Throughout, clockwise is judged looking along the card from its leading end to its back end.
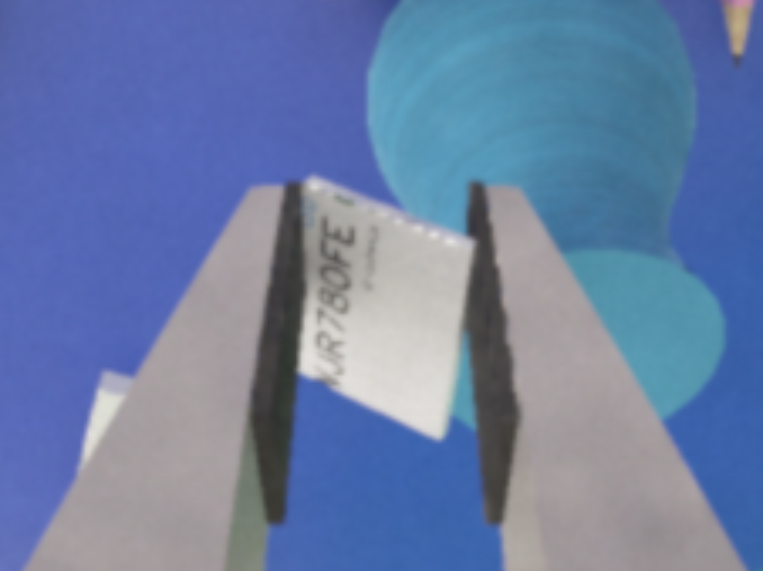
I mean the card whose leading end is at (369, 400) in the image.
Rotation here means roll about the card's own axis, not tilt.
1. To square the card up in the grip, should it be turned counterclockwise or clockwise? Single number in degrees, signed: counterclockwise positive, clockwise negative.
-31
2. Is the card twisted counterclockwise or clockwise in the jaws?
counterclockwise
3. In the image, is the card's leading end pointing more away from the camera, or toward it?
away
